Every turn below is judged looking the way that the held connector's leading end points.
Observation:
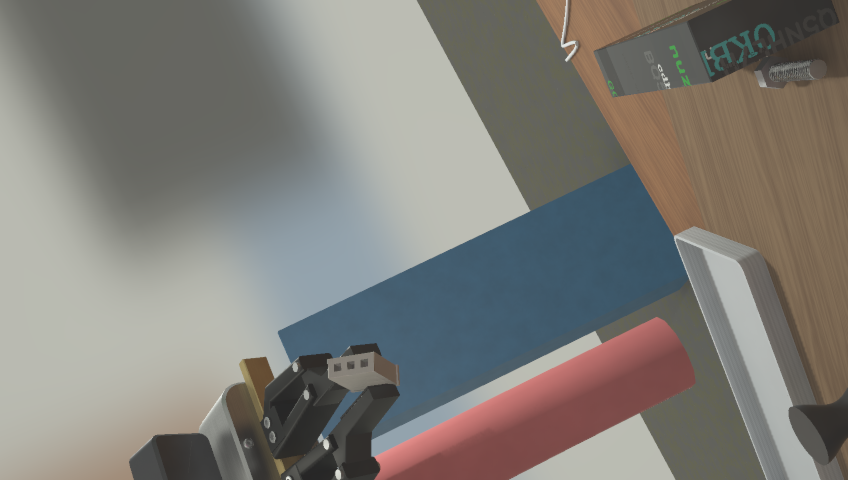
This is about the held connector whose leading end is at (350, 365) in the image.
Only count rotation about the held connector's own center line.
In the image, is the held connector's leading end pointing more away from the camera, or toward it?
Toward
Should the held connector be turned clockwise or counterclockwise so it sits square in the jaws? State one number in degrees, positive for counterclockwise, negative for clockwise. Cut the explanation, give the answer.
-21
